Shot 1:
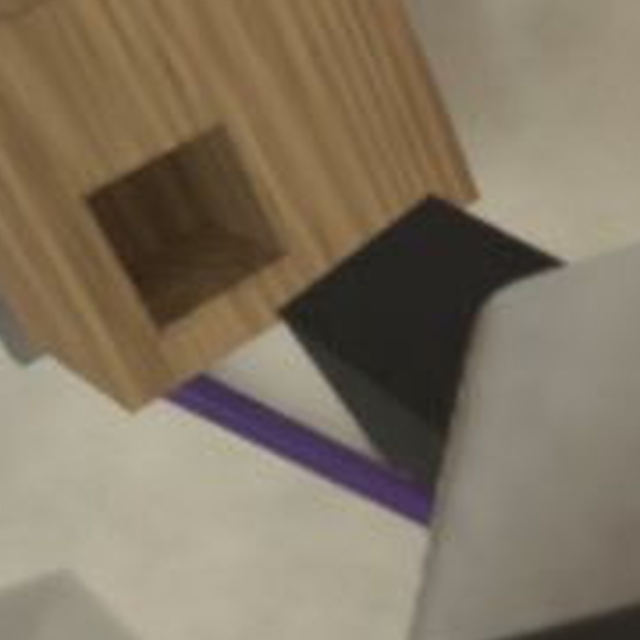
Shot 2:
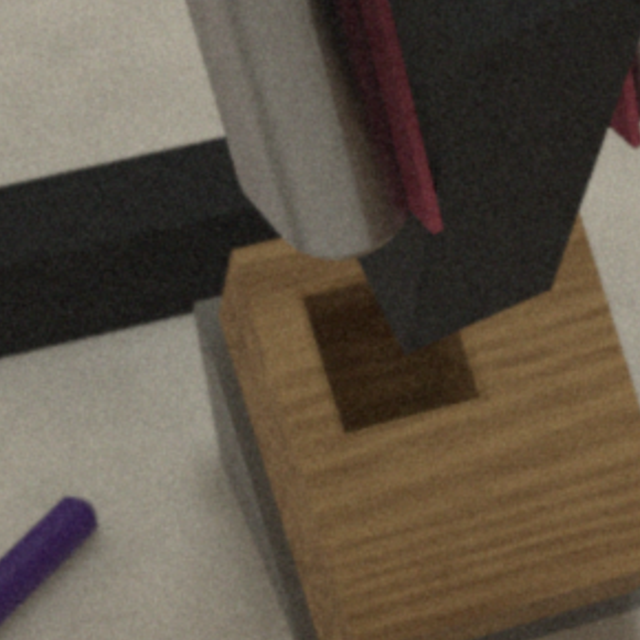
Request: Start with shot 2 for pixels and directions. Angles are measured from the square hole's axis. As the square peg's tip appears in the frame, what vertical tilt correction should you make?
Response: Tip tilted up
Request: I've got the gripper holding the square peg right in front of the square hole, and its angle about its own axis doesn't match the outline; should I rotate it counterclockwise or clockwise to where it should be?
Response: Rotate it 9° clockwise.
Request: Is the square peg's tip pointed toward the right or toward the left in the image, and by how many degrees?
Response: Toward the right, 4°
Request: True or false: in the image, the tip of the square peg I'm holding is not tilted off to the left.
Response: True
